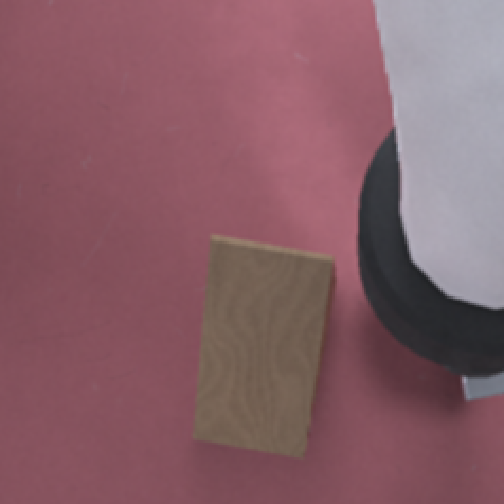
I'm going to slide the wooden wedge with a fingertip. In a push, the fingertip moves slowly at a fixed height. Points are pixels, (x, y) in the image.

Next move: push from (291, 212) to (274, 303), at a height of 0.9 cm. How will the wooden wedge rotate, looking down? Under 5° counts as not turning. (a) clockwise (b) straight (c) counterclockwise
b
